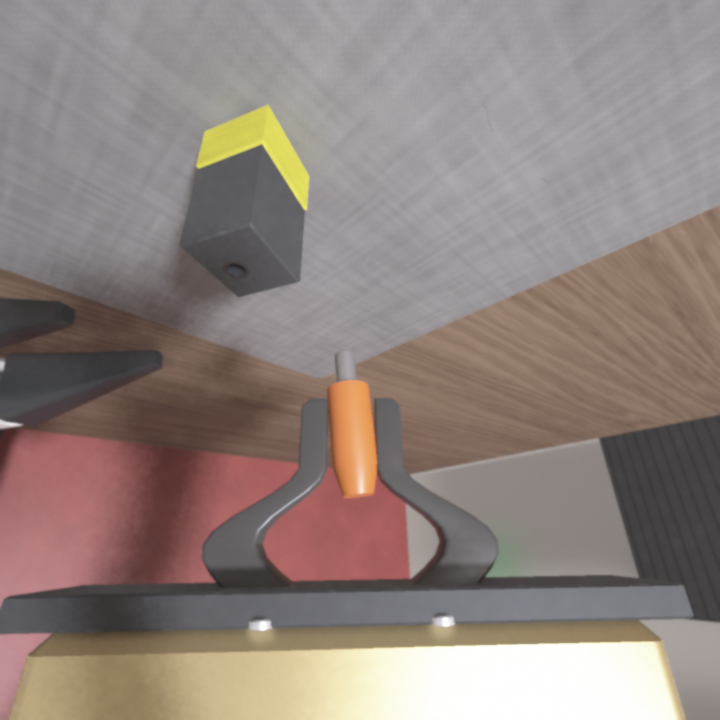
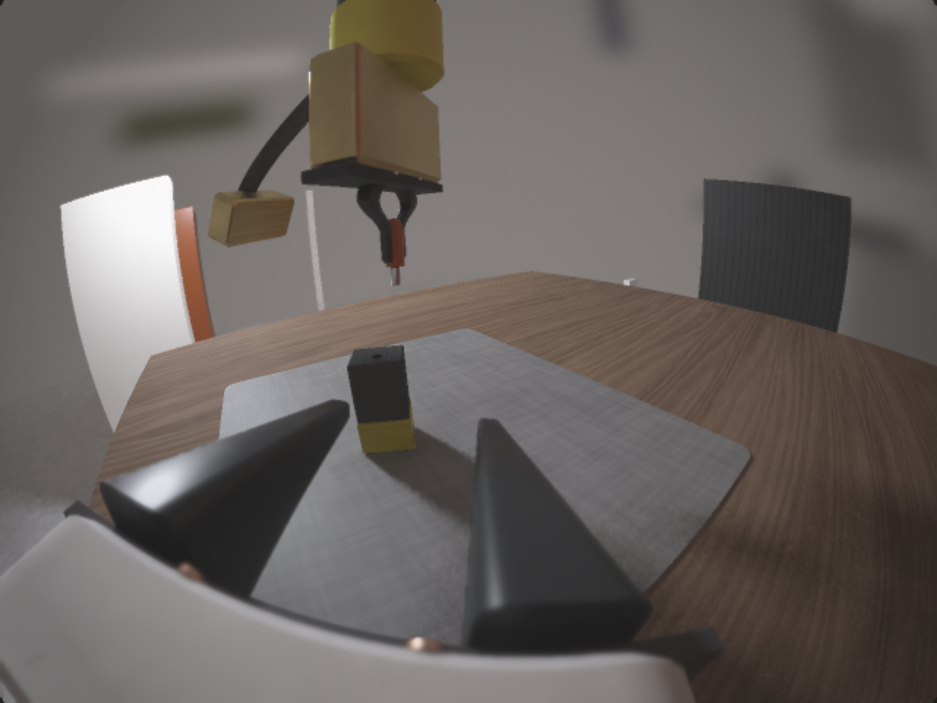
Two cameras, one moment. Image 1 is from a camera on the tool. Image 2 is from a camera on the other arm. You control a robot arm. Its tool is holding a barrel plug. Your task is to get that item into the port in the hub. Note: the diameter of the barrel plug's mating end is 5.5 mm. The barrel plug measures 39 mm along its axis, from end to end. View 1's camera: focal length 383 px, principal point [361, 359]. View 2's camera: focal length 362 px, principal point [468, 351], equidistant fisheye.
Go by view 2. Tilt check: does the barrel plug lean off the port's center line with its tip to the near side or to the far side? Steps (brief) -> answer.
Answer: If it were straight, the barrel plug would be seen about 81° from end-on
It's seen about 86° from end-on
Its rear end leans 86 - 81 = 5° to the far side, so its tip points to the near side
=> Near side

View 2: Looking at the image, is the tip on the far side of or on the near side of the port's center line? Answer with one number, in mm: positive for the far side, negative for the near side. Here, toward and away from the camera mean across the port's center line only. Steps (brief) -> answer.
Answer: View 2: tip at [395, 285], port at [377, 356]
View 1: tip at [344, 352], port at [236, 270]
Let g be the gap along the axis, d the offset away from view 2's camera, and s the offset to the right in view 2
s ≈ 14.5 mm
In view 2 it looks 39.1 mm out along the axis: 0.94 g + 0.34 d - 0.01 s = 39.1
In view 1 it looks 16.2 mm out along the axis: 0.8 g - 0.44 d + 0.41 s = 16.2
Solving: g = 30.3 mm, d = 31.7 mm
=> 31.7

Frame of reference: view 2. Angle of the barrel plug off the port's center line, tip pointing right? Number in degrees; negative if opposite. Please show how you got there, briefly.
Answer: Tip at [395, 285]
30 mm back along its center line: [393, 233]
If it were straight, that would be at [391, 234]
The difference has a component of 2.1 px right
At about 1.76 px/mm, that's 2.1 / 1.76 = 1.2 mm
Its rear end leans asin(1.2 / 30) = 2° that way, so its tip points left
=> -2

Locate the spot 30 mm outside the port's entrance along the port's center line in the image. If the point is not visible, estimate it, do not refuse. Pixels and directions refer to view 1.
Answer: [222, 353]

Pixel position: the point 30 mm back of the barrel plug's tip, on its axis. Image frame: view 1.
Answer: [354, 459]

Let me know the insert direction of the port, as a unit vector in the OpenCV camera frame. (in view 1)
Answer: [-0.02, -0.90, 0.44]

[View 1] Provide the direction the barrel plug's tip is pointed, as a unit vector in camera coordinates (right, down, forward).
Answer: [-0.11, -0.89, 0.43]

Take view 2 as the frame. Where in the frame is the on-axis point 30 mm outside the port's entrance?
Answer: [370, 299]

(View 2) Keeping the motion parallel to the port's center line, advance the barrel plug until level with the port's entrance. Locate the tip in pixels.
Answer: [400, 335]

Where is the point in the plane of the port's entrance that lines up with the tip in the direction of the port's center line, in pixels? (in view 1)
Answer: [344, 267]
